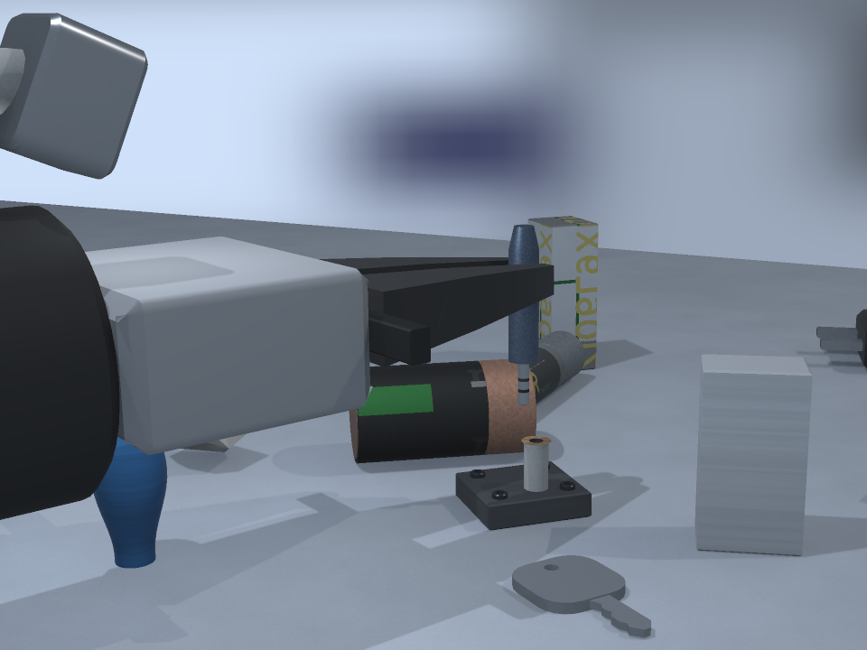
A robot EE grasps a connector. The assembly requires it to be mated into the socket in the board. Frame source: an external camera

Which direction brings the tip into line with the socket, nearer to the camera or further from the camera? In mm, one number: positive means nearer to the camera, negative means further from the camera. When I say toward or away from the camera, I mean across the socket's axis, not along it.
8.0
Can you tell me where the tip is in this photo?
(523, 404)
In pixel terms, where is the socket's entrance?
(536, 440)
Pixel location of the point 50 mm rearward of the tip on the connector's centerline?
(523, 243)
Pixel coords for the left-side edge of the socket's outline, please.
(529, 440)
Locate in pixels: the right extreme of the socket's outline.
(543, 440)
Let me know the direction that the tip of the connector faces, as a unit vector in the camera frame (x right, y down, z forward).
[0.01, 0.97, 0.23]
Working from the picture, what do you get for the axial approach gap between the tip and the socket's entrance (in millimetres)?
8.9 mm
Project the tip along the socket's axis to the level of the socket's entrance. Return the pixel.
(523, 432)
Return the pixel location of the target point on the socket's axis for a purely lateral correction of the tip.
(536, 412)
